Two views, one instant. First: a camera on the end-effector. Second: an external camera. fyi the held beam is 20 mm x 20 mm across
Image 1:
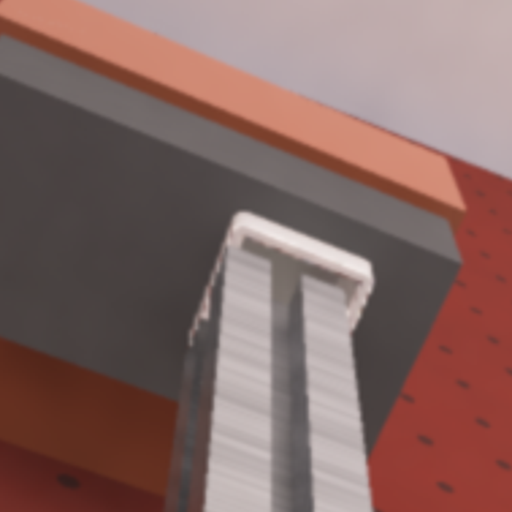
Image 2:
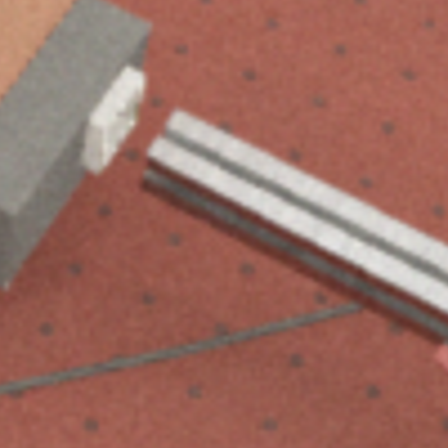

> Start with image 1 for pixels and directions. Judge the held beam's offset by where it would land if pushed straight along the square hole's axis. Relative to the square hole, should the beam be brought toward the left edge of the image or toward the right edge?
It should be brought toward the right edge.
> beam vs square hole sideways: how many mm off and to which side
3 mm, left
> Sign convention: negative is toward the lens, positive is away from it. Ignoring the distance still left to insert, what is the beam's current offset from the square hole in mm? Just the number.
-5
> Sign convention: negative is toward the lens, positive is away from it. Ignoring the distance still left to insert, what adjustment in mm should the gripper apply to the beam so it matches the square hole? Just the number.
5
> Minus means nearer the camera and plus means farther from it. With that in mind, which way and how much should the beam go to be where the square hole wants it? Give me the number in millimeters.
+5 mm
